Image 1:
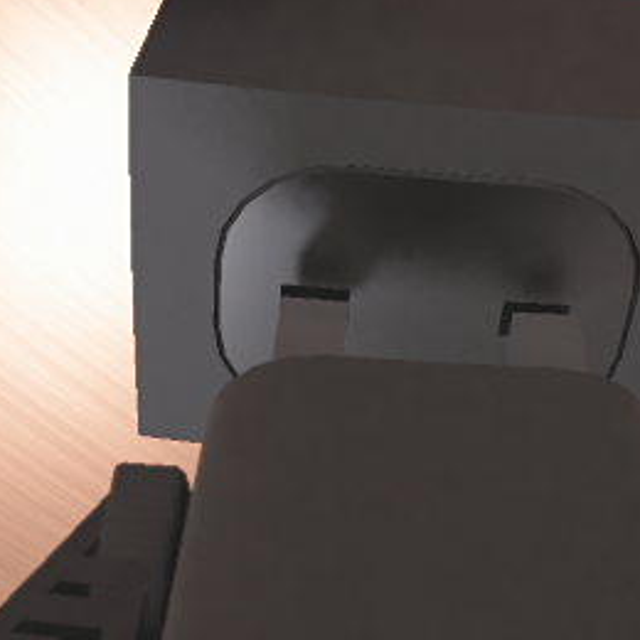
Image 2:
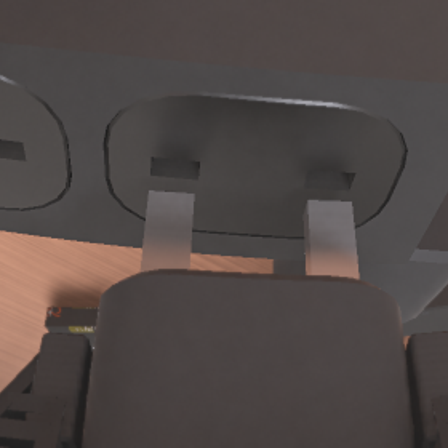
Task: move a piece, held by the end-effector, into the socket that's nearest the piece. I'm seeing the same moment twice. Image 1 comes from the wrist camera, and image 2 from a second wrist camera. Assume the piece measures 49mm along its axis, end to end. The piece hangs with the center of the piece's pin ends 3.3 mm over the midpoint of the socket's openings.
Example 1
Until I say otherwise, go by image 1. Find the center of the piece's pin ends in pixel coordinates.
(429, 320)
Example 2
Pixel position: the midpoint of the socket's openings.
(425, 313)
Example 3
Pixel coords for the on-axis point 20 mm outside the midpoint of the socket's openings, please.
(428, 458)
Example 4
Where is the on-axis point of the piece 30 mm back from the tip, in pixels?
(431, 566)
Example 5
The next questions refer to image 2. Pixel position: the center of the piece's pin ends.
(250, 202)
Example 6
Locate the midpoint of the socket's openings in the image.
(252, 175)
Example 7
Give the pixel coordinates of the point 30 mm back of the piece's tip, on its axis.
(248, 404)
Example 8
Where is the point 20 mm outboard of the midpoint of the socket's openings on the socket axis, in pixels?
(250, 302)
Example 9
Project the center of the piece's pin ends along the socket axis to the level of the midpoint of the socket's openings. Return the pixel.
(250, 183)
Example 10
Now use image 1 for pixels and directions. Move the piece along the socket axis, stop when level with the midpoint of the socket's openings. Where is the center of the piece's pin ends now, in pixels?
(428, 299)
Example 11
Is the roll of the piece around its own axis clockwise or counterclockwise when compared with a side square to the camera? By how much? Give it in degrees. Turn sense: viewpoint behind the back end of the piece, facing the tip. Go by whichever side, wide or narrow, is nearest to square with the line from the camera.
clockwise, 6°
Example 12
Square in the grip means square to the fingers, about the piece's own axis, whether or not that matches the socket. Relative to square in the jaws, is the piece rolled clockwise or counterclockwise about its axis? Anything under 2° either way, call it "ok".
clockwise
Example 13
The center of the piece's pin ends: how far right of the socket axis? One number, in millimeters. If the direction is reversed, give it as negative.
0
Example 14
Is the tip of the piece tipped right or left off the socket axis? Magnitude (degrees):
right, 1°
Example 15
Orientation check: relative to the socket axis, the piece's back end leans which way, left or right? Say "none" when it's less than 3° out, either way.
none
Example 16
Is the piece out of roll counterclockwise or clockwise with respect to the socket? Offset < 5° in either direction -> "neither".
neither
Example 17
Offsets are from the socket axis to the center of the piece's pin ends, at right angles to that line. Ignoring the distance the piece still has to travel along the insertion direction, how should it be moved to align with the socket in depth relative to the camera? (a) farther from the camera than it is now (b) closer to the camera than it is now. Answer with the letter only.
a
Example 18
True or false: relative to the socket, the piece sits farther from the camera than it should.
False
